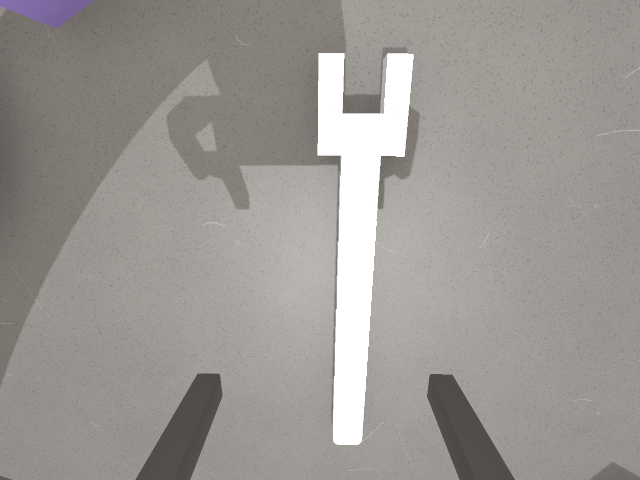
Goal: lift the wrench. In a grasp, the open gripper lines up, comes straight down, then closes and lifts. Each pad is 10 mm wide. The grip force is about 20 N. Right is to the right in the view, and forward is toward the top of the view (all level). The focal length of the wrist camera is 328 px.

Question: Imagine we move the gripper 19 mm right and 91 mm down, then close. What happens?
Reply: The fingers miss it, and close on air.

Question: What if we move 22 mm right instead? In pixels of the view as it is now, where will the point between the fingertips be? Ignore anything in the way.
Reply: (390, 386)

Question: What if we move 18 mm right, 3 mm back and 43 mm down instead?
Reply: (363, 322)

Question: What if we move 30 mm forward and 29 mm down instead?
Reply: (324, 268)

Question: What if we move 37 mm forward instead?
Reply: (324, 285)
